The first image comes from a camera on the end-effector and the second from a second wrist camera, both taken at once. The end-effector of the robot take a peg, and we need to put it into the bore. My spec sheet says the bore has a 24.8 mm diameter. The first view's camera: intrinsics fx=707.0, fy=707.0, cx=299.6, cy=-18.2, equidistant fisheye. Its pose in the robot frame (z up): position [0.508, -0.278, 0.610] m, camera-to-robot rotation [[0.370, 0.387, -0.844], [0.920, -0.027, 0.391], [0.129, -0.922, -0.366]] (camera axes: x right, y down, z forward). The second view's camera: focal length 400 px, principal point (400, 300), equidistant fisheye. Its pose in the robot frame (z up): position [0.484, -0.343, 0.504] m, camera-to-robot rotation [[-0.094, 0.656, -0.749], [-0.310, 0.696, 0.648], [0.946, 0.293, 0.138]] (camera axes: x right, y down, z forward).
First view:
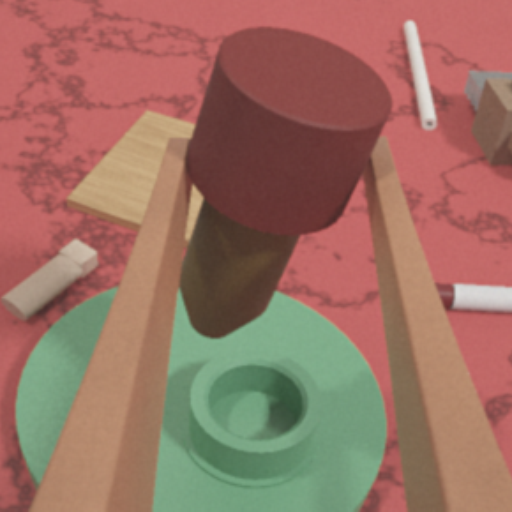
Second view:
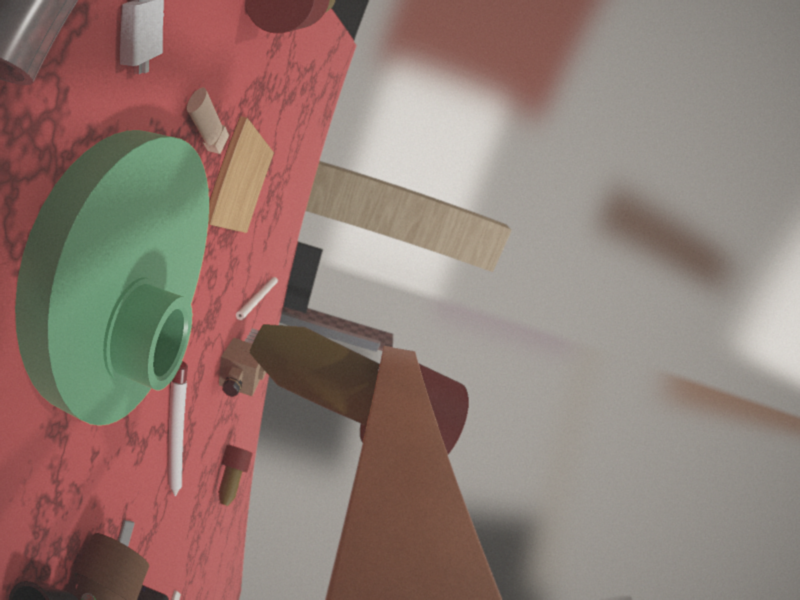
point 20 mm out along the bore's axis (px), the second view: (222, 362)
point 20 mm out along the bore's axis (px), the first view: (263, 353)
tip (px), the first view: (210, 321)
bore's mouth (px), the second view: (171, 344)
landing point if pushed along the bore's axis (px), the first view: (205, 392)
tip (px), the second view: (256, 338)
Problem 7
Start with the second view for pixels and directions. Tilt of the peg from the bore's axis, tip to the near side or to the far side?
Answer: near side
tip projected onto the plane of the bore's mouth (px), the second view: (174, 310)
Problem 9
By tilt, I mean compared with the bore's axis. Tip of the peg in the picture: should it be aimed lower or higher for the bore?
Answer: lower
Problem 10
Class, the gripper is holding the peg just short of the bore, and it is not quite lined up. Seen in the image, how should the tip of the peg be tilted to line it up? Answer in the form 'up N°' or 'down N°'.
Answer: down 9.0°
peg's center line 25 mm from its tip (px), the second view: (325, 372)
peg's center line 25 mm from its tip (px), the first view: (239, 249)
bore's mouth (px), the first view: (256, 398)
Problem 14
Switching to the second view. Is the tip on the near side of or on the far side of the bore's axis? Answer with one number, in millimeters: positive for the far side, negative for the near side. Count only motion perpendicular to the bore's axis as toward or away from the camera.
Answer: -7.1
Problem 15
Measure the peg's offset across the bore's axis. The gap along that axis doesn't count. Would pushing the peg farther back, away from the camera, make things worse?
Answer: No
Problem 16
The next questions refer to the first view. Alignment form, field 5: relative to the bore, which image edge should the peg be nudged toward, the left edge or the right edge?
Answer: Right edge
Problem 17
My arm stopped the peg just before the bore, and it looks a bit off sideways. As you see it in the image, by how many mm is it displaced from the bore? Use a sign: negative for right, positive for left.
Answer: +13.2 mm
